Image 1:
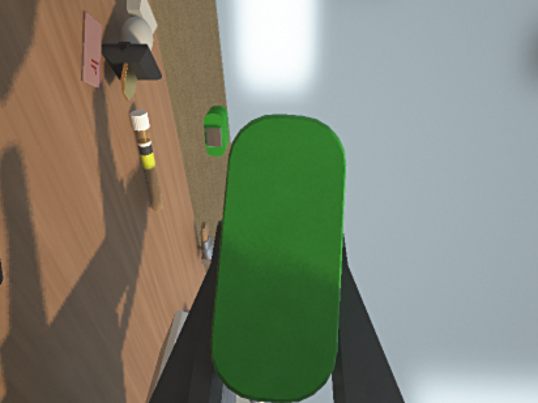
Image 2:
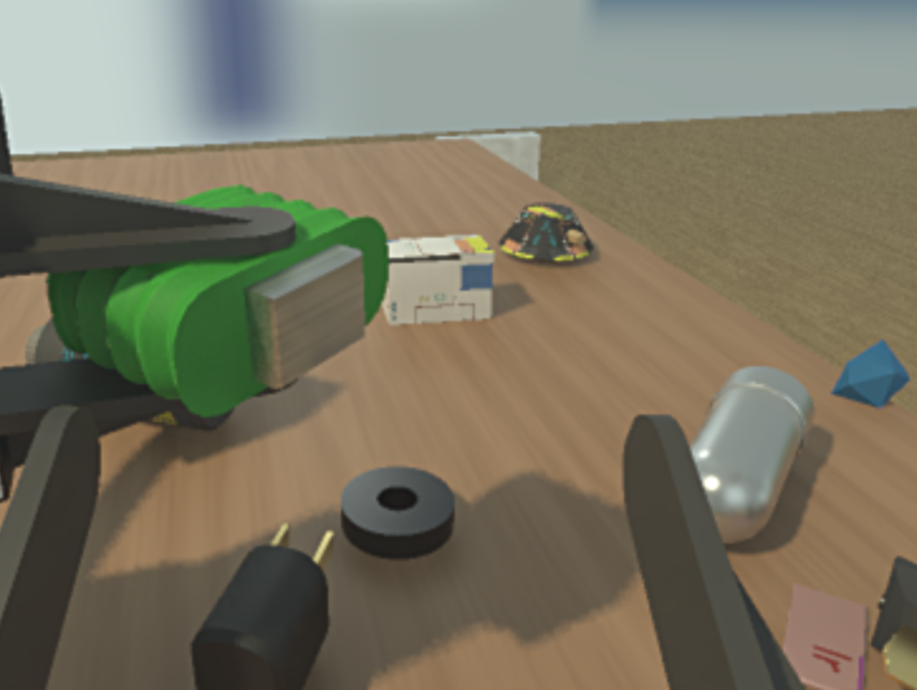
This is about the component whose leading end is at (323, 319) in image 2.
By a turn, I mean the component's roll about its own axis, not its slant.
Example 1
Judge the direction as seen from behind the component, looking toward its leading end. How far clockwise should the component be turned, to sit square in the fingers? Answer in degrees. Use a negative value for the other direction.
-3
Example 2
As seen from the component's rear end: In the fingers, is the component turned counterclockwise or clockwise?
clockwise
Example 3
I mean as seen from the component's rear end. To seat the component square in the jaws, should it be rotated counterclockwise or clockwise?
counterclockwise
